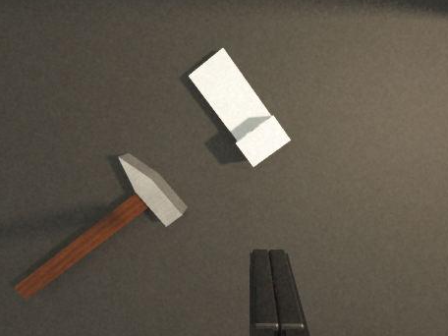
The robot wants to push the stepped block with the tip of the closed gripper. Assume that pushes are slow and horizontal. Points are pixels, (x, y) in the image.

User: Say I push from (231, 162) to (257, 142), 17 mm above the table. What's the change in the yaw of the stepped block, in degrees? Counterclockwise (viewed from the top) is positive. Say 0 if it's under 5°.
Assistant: 22
